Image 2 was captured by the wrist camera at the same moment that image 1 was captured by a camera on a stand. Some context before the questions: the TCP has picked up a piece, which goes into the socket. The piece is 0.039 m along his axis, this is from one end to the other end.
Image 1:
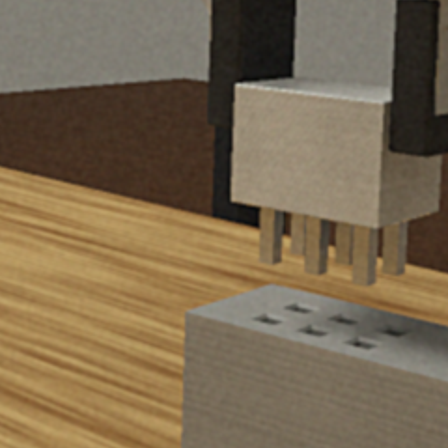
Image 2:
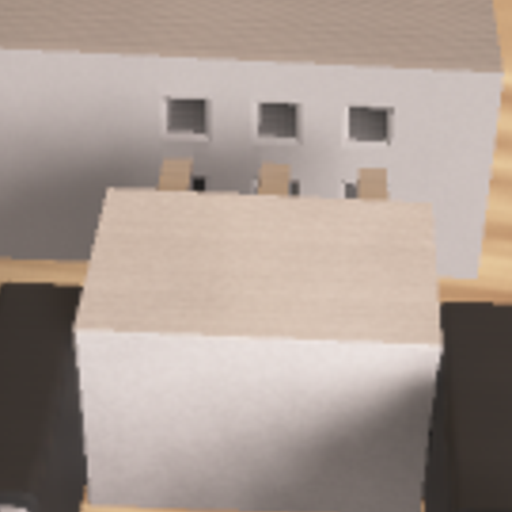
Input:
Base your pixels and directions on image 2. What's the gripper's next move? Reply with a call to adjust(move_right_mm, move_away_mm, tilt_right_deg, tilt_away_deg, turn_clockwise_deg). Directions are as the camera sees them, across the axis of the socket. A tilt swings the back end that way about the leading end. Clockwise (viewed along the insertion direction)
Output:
adjust(-0.4, 0.2, 0, 0, 0)
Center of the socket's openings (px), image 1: (331, 324)
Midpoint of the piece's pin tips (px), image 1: (331, 267)
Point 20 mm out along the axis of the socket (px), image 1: (334, 235)
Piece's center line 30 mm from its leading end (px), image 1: (337, 131)
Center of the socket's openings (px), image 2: (275, 161)
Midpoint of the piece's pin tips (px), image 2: (274, 215)
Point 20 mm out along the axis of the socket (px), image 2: (268, 250)
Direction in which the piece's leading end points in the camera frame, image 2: [0.00, -0.62, 0.79]
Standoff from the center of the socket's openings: 13 mm
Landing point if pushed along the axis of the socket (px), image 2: (279, 160)
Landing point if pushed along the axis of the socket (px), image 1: (328, 324)
